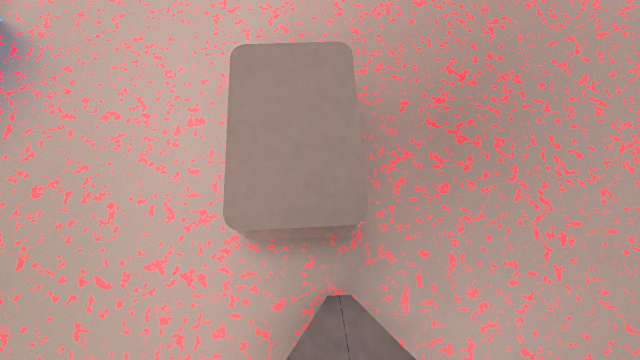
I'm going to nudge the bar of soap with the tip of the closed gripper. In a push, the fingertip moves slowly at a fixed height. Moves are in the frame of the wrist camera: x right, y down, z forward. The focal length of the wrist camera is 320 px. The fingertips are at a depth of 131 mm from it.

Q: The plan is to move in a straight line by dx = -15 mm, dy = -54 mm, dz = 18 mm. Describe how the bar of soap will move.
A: It slides along with almost no turn.

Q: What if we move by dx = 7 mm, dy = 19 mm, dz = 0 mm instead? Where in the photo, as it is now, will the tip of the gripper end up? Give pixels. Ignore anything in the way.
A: [355, 350]

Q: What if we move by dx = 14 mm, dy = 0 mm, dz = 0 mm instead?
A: [374, 305]

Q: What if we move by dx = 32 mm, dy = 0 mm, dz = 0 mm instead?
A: [416, 305]

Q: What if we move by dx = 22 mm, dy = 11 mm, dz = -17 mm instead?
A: [402, 355]
